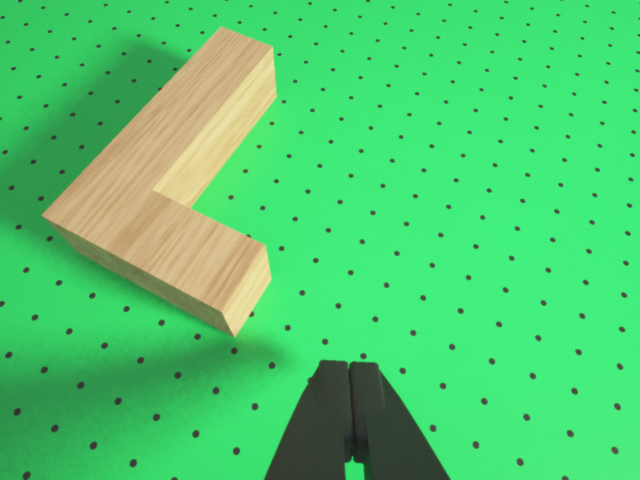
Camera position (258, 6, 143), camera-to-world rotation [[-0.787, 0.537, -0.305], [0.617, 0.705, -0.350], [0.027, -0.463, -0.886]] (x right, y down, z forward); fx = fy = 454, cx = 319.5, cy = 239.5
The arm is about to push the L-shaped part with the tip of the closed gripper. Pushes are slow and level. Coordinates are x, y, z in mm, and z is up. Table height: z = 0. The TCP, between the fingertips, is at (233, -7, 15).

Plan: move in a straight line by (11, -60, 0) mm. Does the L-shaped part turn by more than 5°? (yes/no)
yes
